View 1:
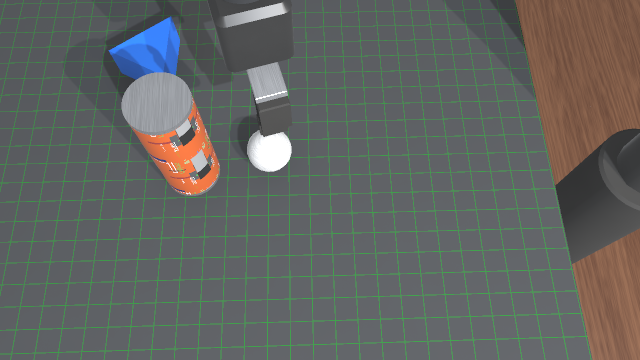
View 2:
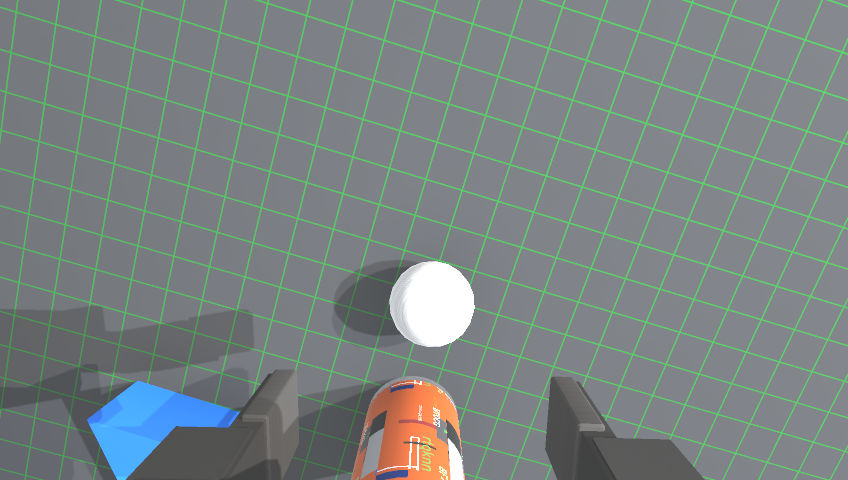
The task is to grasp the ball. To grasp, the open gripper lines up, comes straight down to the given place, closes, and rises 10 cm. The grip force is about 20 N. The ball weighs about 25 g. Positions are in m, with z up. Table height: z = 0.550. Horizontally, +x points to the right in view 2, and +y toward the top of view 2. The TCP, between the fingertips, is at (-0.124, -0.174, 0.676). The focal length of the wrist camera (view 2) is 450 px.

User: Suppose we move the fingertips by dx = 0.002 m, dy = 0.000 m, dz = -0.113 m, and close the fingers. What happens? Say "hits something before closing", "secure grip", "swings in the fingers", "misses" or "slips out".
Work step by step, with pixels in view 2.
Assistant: Open fingertips: (364, 291) and (496, 294)
Their height above the table: 0.013 m
Way in: clear.
The fingers overlap it by 0.030 m from their tips.
Width at the pads: 0.042 m
Once gripped, the pads press on it head-on.
Weight: about 25 g
Center of mass: (431, 303), 0.003 m horizontally from the middle of where it's gripped
The pads can hold that.
Answer: secure grip

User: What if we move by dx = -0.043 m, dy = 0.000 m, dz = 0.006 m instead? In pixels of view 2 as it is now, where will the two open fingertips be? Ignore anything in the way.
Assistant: (136, 417) and (394, 424)

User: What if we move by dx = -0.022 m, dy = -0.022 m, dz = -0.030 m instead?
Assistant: (263, 417) and (460, 422)

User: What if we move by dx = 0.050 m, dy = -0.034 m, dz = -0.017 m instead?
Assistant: (468, 474) and (681, 479)

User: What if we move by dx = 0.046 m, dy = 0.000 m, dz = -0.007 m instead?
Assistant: (461, 395) and (699, 401)
